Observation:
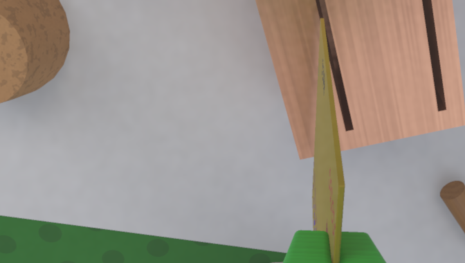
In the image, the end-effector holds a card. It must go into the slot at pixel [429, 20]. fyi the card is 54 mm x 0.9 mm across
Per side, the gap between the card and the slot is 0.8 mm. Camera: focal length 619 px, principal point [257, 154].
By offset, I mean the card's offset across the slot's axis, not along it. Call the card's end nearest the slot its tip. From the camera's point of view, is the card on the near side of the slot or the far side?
The far side.
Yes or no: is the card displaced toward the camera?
No
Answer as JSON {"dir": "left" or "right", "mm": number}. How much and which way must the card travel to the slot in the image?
{"dir": "right", "mm": 35.6}
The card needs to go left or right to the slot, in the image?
Right
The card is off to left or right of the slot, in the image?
Left
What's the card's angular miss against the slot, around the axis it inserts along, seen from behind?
15 degrees clockwise
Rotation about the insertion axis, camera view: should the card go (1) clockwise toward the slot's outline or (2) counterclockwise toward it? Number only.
2
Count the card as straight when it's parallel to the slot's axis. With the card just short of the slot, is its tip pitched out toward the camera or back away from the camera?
Back away from the camera
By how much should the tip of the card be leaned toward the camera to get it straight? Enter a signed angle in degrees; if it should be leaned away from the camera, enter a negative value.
3°
